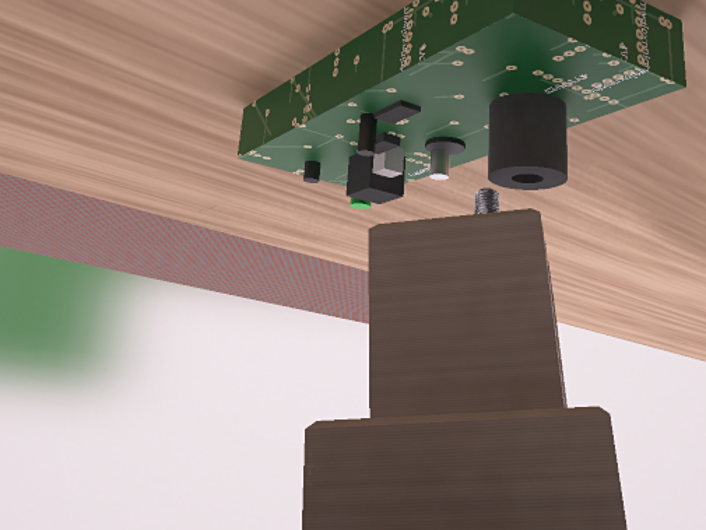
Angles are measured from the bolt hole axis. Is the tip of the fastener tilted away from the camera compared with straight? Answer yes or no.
yes

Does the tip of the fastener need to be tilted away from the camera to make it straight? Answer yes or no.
no

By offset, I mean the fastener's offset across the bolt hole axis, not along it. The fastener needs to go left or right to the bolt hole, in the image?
Right

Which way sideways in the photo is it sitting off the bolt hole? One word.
left

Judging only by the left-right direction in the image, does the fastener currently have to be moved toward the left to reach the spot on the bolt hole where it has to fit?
No
